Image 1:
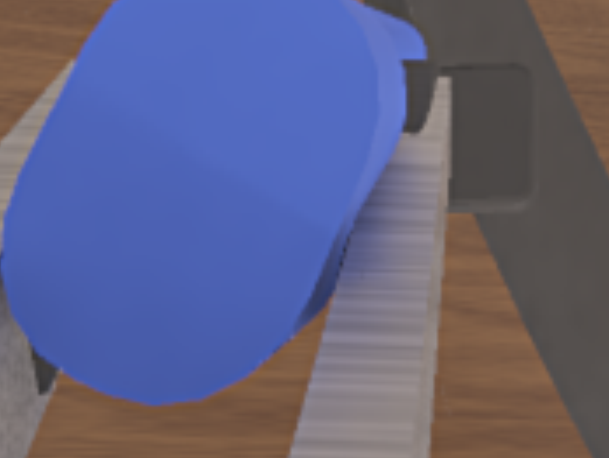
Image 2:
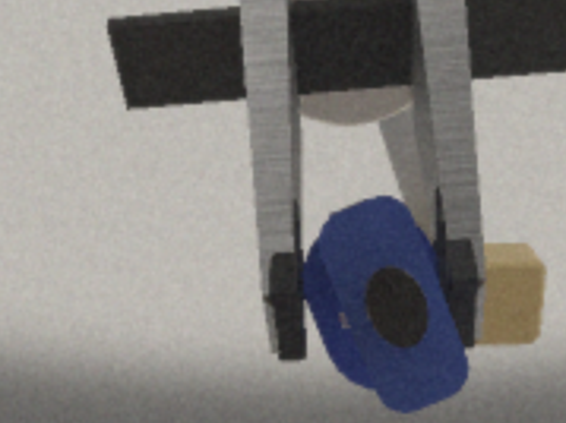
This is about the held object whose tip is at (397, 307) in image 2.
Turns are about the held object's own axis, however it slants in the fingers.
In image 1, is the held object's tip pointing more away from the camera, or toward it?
Away
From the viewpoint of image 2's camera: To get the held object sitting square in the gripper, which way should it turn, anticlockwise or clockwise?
Clockwise
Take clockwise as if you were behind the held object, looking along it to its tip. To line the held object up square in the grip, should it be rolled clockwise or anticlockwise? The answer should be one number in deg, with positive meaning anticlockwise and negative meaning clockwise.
18.4
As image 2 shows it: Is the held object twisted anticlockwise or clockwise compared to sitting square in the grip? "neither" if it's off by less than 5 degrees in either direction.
Anticlockwise
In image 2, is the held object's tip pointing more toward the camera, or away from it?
Toward
